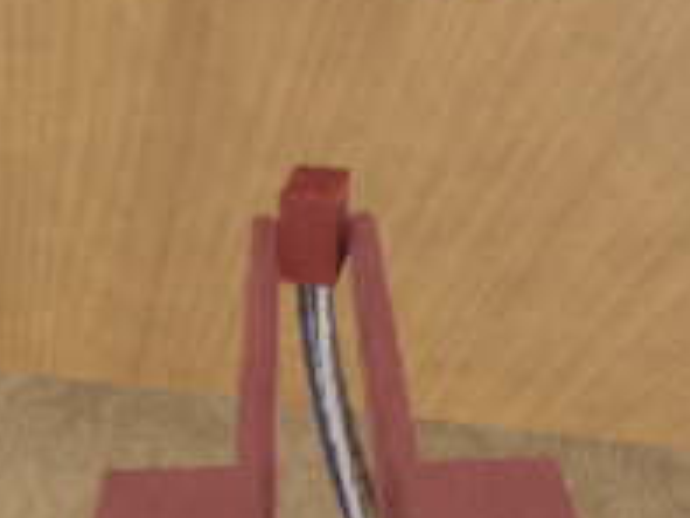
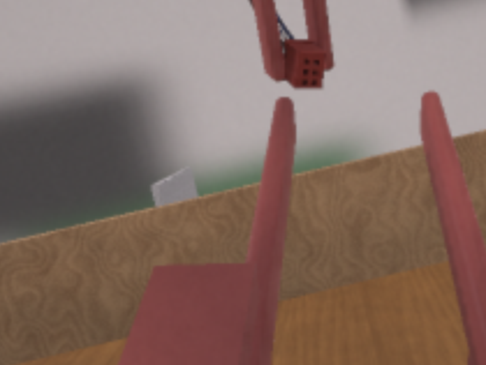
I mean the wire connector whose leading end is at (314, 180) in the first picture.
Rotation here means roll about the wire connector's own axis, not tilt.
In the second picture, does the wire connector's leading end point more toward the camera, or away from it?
toward

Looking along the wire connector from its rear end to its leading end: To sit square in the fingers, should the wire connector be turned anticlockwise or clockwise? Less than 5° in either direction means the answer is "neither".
clockwise

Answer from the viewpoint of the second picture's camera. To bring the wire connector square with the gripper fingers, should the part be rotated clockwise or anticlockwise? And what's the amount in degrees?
anticlockwise, 14°

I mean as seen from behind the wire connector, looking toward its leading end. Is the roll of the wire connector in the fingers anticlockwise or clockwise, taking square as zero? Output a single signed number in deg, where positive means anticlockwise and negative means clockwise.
14

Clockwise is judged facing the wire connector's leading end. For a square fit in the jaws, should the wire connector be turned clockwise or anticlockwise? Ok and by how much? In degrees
anticlockwise, 14°
